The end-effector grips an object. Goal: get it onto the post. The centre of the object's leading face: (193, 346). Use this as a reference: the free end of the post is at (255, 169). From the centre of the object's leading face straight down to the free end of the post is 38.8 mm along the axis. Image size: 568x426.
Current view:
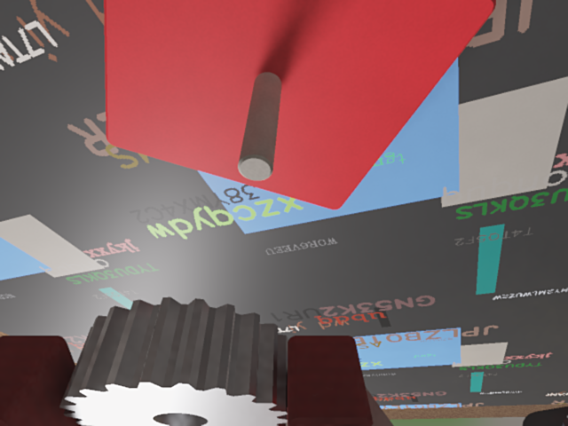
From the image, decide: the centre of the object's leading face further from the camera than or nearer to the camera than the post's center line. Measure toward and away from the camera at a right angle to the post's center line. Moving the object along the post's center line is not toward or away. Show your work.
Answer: Leading end at (193, 346), post at (255, 169)
Gap along the axis ≈ 38.8 mm
Pushed straight on, it lands at (226, 191)
Its miss has a component of 26.6 px further from the camera
Scale that way ≈ 2.87 px/mm
Offset = 26.6 / 2.87 = 9.3 mm
Answer: further
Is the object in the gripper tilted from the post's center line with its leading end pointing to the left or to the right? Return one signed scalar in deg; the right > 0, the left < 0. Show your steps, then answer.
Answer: Leading end at (193, 346)
10 mm back along its center line: (183, 406)
If it were straight, that would be at (181, 407)
The difference has a component of 1.9 px to the right
At about 6.21 px/mm, that's 1.9 / 6.21 = 0.3 mm
Its back end leans asin(0.3 / 10) = 2° that way, so its leading end points to the left
Answer: -2
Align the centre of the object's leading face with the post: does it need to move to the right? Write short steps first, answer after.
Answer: Leading end at (193, 346), post at (255, 169)
Gap along the axis ≈ 38.8 mm
Pushed straight on, it lands at (226, 191)
Its miss has a component of 24.4 px to the left
Scale that way ≈ 4.19 px/mm
Offset = 24.4 / 4.19 = 5.8 mm
Answer: yes
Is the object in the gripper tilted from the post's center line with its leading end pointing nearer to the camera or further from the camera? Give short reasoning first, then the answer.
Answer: Leading end at (193, 346)
10 mm back along its center line: (183, 406)
If it were straight, that would be at (181, 407)
The difference has a component of 0.9 px nearer to the camera
At about 1.27 px/mm, that's 0.9 / 1.27 = 0.7 mm
Its back end leans asin(0.7 / 10) = 4° that way, so its leading end points further from the camera
Answer: further
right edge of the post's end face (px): (270, 172)
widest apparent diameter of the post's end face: 31 px
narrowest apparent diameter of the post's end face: 22 px
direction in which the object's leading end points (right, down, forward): [0.00, -0.73, 0.68]
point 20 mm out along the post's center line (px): (244, 239)
